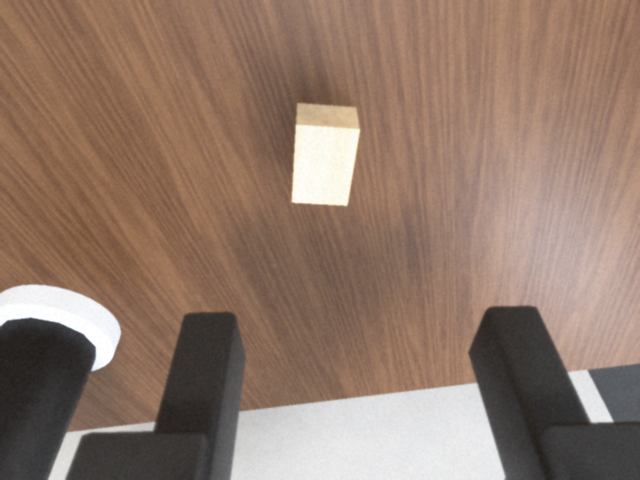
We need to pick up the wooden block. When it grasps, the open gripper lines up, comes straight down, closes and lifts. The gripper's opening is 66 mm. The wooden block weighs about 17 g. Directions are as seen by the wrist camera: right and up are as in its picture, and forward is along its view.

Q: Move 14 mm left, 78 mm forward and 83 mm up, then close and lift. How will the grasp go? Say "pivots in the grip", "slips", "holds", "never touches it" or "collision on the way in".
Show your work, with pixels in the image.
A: Open fingertips: [242, 120] and [384, 117]
Their height above the table: 15 mm
Way in: clear.
The fingers overlap it by 6 mm from their tips.
Width at the pads: 28 mm
Once gripped, the pads press on it head-on.
Weight: about 17 g
Center of mass: [323, 156], 18 mm horizontally from the middle of where it's gripped
The pads can hold that.
Answer: holds

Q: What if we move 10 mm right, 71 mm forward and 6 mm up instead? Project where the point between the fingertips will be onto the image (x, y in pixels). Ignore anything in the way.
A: [366, 284]
